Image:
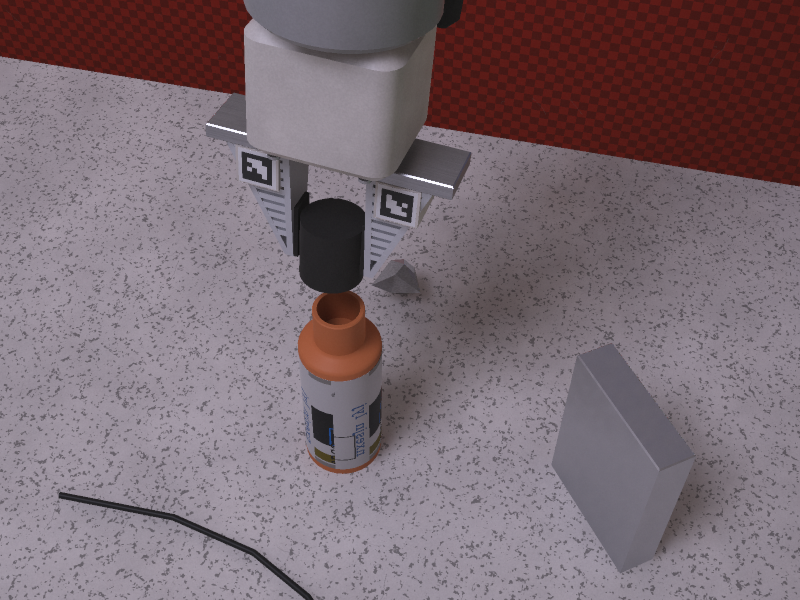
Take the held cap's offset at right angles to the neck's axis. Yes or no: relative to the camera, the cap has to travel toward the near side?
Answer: Yes

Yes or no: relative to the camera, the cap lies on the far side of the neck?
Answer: Yes

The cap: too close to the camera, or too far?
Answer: Too far

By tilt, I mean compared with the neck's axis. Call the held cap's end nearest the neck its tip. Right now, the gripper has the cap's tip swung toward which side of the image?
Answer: Left

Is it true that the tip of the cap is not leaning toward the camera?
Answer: No

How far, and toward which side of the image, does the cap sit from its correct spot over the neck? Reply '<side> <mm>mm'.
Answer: left 2.2mm

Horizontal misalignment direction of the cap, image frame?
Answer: left

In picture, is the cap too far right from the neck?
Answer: No
